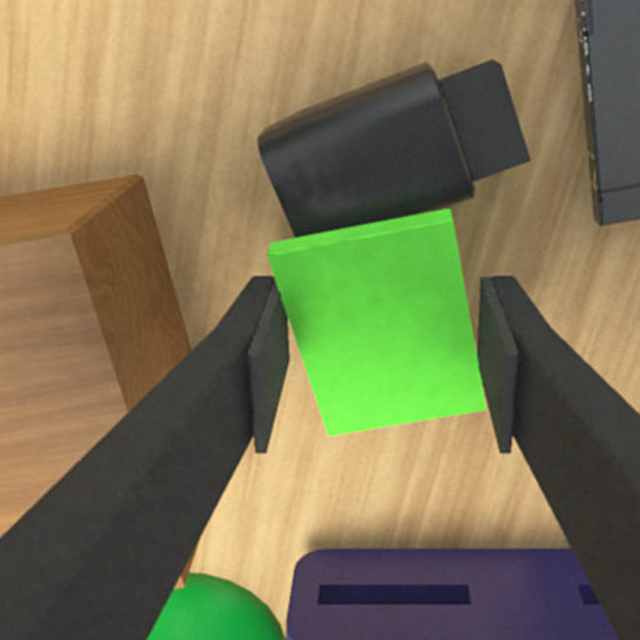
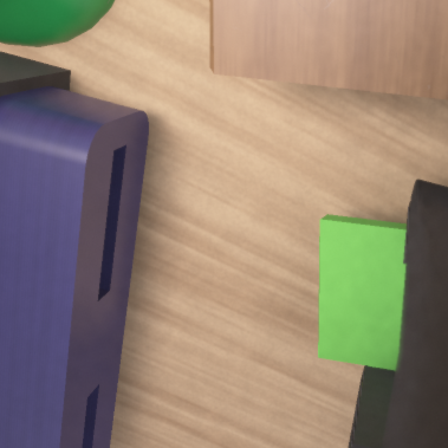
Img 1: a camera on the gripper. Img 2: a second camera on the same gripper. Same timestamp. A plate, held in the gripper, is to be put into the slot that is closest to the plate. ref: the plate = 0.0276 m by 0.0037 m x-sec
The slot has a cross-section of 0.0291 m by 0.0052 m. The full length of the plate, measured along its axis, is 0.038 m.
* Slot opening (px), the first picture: (394, 594)
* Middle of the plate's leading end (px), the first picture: (406, 416)
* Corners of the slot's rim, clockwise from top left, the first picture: (319, 584), (468, 584), (471, 604), (317, 604)
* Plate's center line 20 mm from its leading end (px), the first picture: (383, 325)
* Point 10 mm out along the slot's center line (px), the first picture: (394, 552)
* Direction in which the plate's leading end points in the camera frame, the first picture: [0.20, 0.81, 0.54]
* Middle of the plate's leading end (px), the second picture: (321, 287)
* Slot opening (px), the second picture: (111, 224)
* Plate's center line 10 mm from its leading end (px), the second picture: (373, 294)
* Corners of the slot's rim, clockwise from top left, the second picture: (113, 150), (126, 144), (110, 290), (97, 301)
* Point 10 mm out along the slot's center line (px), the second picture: (167, 238)
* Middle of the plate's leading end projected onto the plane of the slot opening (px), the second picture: (110, 234)
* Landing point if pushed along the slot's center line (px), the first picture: (404, 594)
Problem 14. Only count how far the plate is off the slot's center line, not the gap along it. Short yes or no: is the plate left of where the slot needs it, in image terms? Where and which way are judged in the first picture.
No
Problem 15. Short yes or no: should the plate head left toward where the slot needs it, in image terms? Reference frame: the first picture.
Yes
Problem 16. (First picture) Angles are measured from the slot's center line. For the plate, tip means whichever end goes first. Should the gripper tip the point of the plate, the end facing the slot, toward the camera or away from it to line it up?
Toward the camera
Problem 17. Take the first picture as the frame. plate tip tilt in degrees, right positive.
11
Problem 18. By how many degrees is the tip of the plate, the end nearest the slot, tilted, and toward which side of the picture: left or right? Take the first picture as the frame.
11° to the right
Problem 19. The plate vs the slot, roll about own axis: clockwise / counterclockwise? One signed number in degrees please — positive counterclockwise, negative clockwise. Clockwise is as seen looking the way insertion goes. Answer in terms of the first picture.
0
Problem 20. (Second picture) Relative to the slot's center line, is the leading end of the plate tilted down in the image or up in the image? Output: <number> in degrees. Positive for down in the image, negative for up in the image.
+6
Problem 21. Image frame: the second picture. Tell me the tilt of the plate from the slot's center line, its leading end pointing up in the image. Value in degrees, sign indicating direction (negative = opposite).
-6
